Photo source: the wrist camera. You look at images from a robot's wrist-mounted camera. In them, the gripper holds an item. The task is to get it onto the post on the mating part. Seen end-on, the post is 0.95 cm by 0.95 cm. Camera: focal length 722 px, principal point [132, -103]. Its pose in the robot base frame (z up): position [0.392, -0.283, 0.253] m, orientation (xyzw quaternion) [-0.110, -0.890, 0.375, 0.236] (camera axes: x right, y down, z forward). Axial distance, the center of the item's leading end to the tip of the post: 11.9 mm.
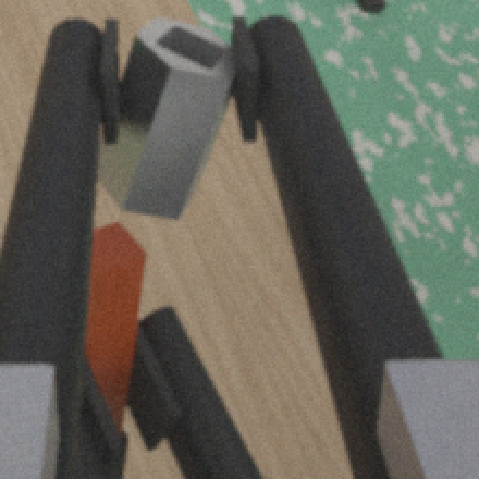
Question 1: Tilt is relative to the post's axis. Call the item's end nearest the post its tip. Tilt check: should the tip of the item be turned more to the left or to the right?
right
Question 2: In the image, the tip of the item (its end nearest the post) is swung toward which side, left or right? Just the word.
left
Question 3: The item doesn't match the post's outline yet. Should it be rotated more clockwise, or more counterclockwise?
It should be rotated more clockwise.
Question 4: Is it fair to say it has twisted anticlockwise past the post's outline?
Yes
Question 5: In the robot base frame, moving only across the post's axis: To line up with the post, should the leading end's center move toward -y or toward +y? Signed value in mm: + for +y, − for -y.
-0.7
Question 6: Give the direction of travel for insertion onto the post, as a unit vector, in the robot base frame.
[0.00, 0.49, -0.87]
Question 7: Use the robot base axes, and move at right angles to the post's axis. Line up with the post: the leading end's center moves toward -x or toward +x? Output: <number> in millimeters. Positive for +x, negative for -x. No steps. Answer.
4.7
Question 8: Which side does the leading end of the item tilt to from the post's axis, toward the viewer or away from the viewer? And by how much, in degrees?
away, 2 degrees
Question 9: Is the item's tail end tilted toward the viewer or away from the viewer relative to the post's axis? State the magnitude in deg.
toward, 2 degrees
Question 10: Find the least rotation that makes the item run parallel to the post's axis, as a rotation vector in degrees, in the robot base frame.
[7, 7, 4]
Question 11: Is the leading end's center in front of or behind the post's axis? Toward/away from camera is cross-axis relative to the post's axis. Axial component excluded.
behind
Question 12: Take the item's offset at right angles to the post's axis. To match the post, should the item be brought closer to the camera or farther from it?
Closer
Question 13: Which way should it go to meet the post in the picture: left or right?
Left
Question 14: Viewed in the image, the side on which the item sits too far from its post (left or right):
Right
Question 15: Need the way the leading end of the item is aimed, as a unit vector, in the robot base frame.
[0.13, 0.37, -0.92]
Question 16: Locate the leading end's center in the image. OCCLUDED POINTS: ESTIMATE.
[143, 182]
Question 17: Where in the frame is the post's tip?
[110, 245]
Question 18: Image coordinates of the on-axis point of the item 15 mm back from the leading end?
[170, 108]
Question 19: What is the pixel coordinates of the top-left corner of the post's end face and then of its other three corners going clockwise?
[73, 236], [119, 221], [148, 254], [101, 273]
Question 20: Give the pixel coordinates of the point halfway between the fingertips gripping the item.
[174, 51]
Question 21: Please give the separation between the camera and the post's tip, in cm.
13.9 cm
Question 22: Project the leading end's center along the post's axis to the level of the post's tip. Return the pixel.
[136, 241]
